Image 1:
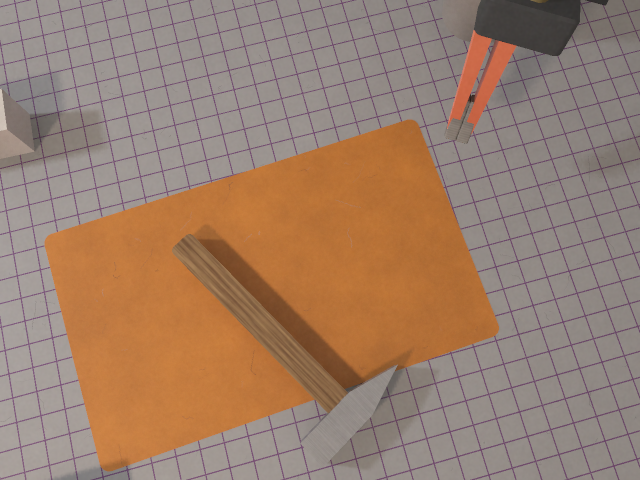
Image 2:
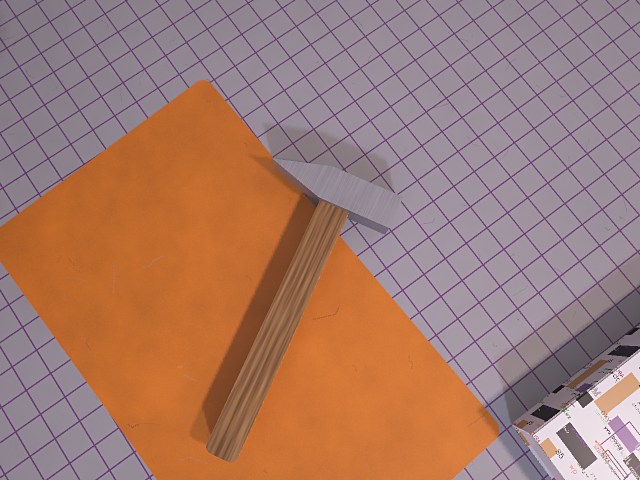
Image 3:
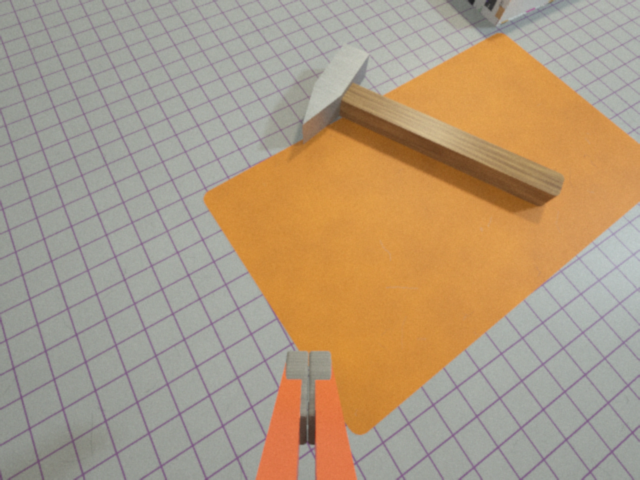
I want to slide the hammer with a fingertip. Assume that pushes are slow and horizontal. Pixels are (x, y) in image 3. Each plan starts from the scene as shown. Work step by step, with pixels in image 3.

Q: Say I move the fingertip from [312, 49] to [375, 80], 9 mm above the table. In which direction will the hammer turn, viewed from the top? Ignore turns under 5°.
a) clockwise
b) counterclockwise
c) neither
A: Center of mass: [347, 94]
Looking along the push, its line passes 32 mm left of the center of mass.
Pushing on the left turns it clockwise.
Answer: a

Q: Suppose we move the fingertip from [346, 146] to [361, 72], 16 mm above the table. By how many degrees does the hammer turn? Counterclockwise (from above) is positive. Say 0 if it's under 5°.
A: Center of mass: [347, 94]
Looking along the push, its line passes 9 mm right of the center of mass.
Pushing on the right turns it counterclockwise.
Answer: 42

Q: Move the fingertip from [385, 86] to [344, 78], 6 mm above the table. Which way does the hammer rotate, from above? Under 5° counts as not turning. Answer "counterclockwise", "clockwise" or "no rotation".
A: Center of mass: [347, 94]
Looking along the push, its line passes 24 mm right of the center of mass.
Pushing on the right turns it counterclockwise.
Answer: counterclockwise

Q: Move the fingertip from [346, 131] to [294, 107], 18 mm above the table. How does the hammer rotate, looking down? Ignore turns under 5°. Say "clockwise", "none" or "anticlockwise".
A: Center of mass: [347, 94]
Looking along the push, its line passes 40 mm left of the center of mass.
Pushing on the left turns it clockwise.
Answer: clockwise

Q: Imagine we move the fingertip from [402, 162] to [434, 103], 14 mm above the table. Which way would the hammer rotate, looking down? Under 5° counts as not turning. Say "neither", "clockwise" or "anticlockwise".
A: Center of mass: [347, 94]
Looking along the push, its line passes 71 mm right of the center of mass.
Pushing on the right turns it counterclockwise.
Answer: anticlockwise
